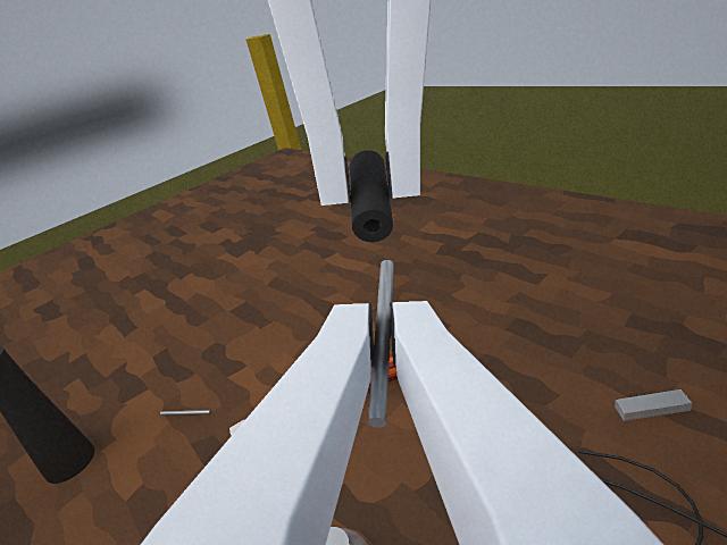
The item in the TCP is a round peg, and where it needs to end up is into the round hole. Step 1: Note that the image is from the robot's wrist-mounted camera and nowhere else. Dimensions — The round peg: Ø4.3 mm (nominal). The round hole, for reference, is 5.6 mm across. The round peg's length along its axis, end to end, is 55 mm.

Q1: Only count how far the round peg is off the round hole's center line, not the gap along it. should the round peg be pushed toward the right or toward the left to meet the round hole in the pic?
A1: toward the left
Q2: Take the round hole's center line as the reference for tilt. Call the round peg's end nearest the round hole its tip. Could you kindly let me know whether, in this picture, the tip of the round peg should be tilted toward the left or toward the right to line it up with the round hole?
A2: The tip should be tilted toward the left.
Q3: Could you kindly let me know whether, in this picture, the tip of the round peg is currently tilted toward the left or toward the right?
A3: The tip is tilted toward the right.
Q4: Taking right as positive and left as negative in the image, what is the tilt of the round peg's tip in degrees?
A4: 7°
